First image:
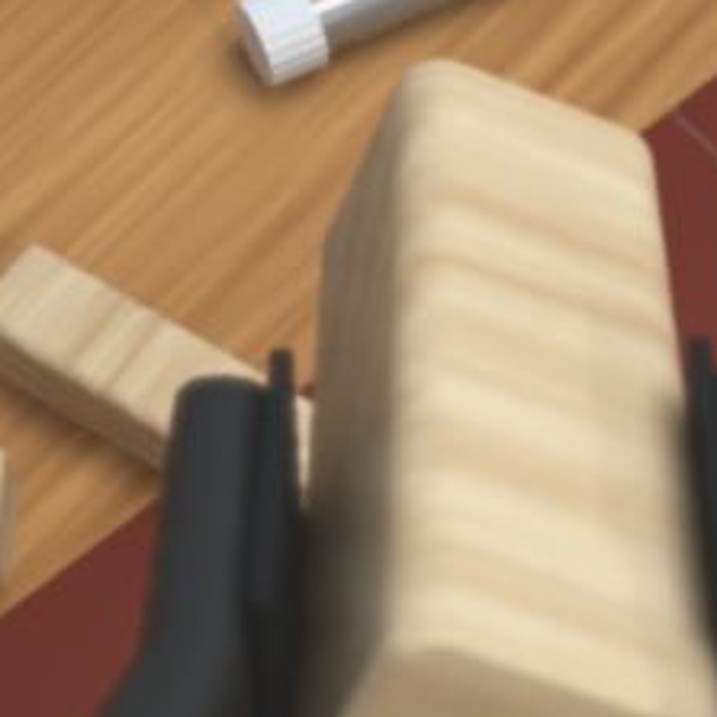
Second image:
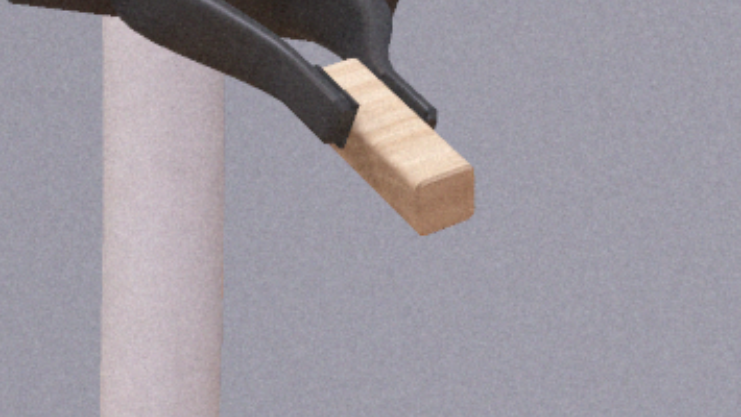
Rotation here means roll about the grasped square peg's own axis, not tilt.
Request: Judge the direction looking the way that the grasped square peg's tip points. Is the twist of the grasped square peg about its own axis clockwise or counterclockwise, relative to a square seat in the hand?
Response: clockwise
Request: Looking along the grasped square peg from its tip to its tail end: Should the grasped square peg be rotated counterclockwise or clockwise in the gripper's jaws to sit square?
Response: clockwise
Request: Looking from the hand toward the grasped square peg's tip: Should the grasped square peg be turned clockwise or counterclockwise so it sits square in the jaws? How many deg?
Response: 25.3° counterclockwise
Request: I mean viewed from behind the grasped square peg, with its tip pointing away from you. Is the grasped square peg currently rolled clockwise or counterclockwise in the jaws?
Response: clockwise
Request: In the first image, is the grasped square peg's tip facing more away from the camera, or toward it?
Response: away
